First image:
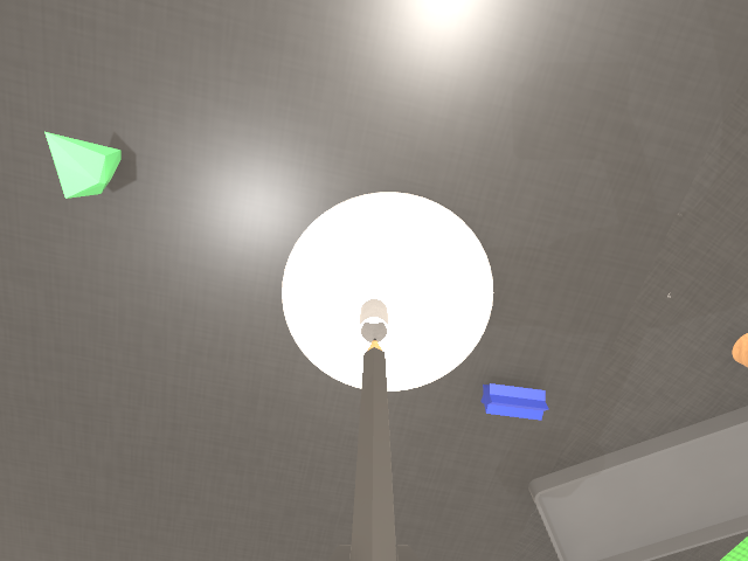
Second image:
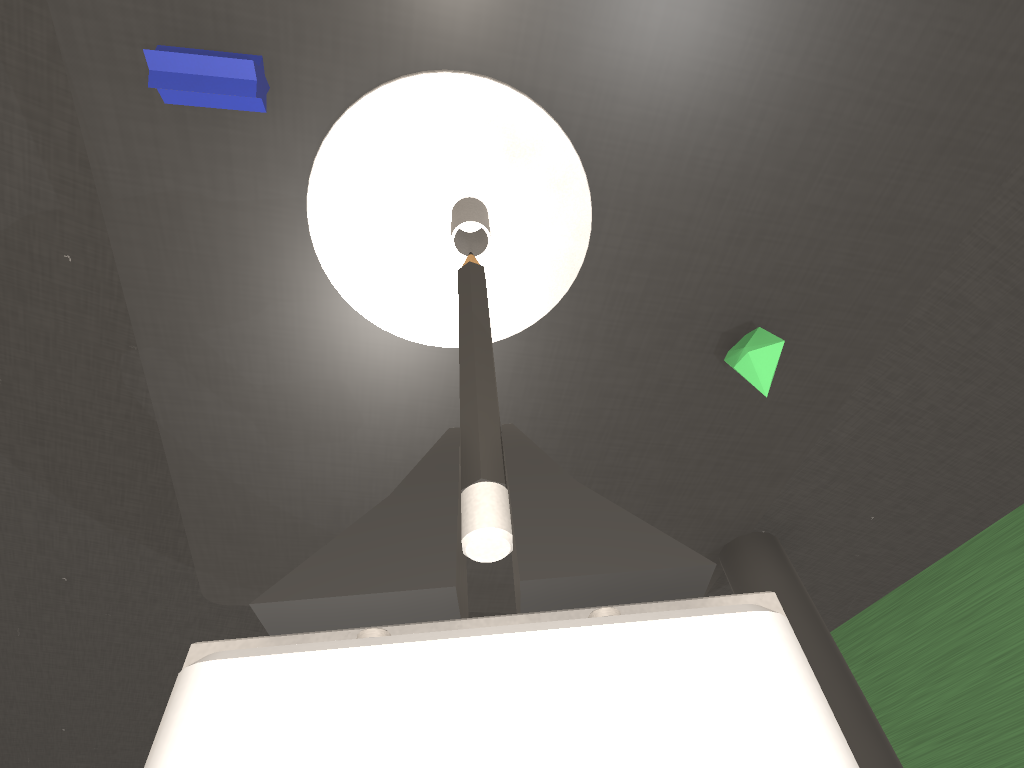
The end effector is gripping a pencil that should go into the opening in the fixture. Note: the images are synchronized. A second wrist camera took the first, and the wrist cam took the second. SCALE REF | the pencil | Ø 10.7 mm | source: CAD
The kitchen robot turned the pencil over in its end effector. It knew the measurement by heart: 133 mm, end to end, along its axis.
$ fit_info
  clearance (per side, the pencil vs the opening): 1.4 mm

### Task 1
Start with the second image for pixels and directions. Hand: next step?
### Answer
It's lined up and straight, so push it straight in.
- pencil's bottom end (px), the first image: [374, 339]
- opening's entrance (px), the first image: [374, 331]
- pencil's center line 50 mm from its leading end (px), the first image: [374, 403]
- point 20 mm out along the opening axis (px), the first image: [373, 349]
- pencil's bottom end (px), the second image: [470, 253]
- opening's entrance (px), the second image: [471, 240]
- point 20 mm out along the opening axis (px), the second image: [472, 262]
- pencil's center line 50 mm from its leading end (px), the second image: [474, 321]
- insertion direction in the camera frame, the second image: [-0.08, -0.61, 0.79]
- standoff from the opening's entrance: 10.3 mm
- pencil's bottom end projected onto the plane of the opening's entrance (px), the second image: [470, 242]
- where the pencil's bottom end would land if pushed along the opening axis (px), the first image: [374, 330]
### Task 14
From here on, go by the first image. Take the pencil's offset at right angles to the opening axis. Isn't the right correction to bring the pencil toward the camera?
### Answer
No
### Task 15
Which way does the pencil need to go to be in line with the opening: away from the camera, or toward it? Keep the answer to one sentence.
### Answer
It needs to go away from the camera.
